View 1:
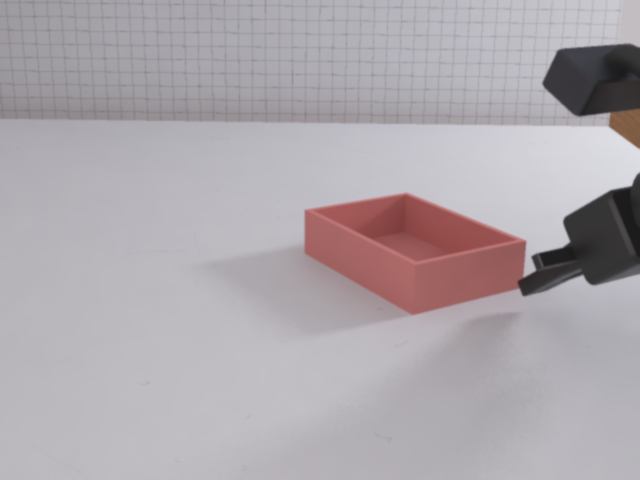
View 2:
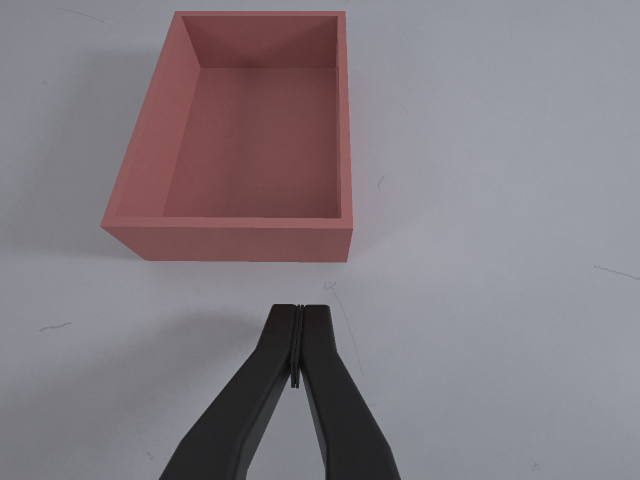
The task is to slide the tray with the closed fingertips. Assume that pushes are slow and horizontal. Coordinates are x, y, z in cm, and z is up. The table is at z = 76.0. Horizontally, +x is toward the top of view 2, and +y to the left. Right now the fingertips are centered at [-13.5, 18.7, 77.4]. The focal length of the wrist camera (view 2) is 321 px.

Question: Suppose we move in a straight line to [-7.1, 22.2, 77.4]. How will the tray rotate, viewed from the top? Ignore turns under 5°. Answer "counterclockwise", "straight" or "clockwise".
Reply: clockwise

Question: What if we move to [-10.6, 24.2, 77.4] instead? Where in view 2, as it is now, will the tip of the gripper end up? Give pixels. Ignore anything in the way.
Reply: [164, 243]

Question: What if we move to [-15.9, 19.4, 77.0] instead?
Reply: [278, 390]

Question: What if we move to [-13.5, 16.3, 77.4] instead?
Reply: [367, 316]
